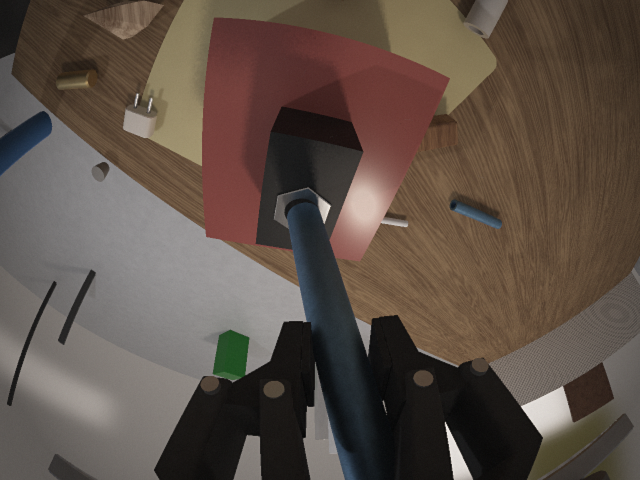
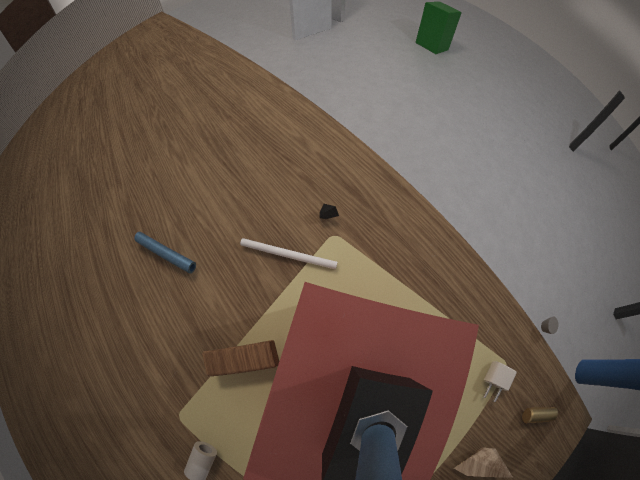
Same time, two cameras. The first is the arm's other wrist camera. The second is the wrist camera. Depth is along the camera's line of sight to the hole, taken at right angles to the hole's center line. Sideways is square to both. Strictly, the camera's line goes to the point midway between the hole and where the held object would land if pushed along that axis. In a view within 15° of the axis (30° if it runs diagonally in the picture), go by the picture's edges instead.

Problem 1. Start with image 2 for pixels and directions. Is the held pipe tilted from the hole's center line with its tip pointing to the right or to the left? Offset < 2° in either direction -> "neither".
right

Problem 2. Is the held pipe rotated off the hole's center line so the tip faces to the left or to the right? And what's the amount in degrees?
9° right

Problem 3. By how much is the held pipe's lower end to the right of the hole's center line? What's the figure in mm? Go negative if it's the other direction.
-1.0

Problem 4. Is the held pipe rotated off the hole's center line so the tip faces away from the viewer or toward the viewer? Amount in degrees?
5° away

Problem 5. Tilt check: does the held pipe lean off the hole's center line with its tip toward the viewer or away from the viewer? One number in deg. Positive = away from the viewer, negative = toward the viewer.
5
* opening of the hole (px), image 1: (301, 212)
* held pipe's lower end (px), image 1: (303, 216)
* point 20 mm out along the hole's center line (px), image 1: (300, 243)
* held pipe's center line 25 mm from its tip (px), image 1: (313, 256)
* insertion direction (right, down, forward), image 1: [-0.04, -0.69, 0.72]
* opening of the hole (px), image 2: (379, 436)
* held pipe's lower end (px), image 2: (378, 438)
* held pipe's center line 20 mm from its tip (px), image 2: (378, 457)
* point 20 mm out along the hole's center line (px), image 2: (388, 454)
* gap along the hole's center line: 2.6 mm
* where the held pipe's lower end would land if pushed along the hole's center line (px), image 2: (377, 436)
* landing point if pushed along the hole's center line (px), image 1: (304, 212)

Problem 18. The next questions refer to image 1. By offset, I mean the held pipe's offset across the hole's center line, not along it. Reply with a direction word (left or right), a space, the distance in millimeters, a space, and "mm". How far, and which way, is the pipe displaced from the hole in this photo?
right 1.0 mm

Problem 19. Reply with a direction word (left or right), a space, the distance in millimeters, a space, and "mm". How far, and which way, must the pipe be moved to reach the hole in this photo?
left 1.0 mm
